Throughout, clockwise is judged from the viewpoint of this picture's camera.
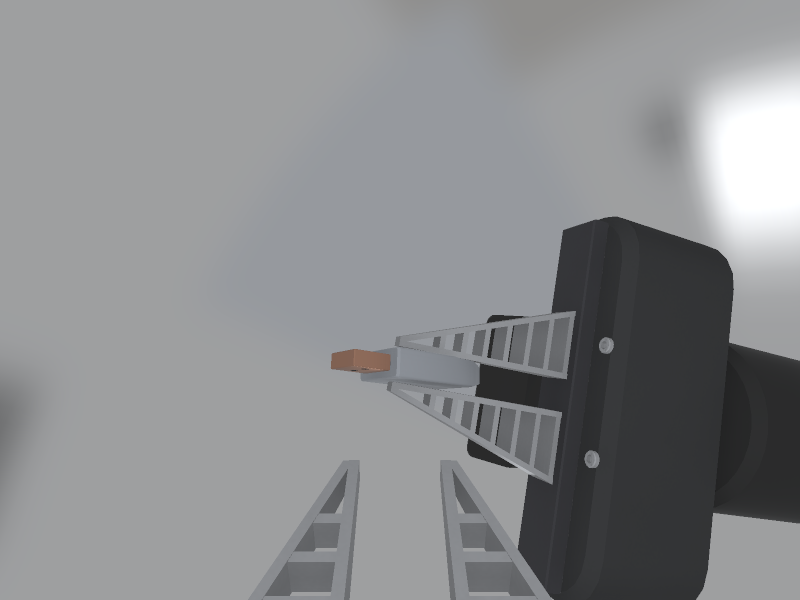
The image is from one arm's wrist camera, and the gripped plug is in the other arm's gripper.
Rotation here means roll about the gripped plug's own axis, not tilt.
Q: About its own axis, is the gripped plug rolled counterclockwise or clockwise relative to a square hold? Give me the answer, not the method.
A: counterclockwise
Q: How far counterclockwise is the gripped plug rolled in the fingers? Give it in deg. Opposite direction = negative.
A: 10
